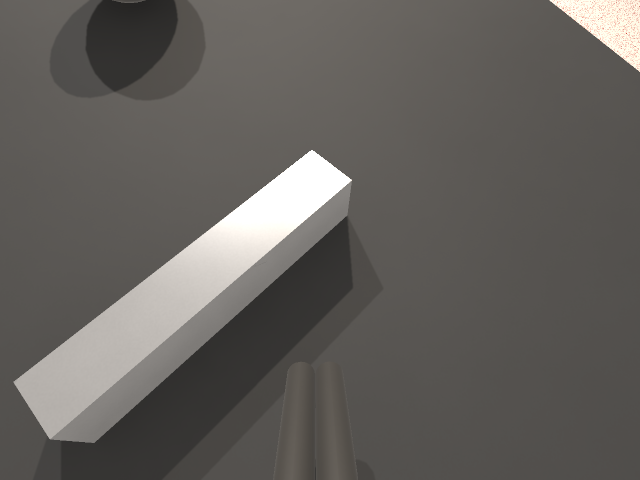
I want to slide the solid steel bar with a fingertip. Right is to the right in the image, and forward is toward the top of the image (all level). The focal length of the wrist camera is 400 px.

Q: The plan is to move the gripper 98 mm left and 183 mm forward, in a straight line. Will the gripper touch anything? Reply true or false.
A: true
